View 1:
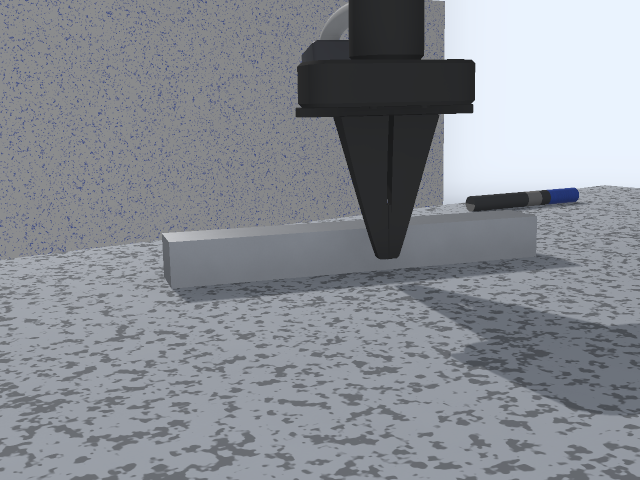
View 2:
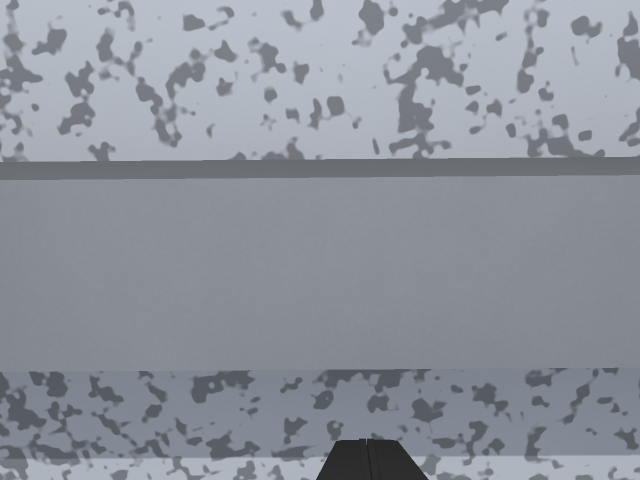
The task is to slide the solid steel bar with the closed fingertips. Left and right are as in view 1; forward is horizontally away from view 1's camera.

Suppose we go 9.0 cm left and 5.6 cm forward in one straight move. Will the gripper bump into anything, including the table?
Yes.
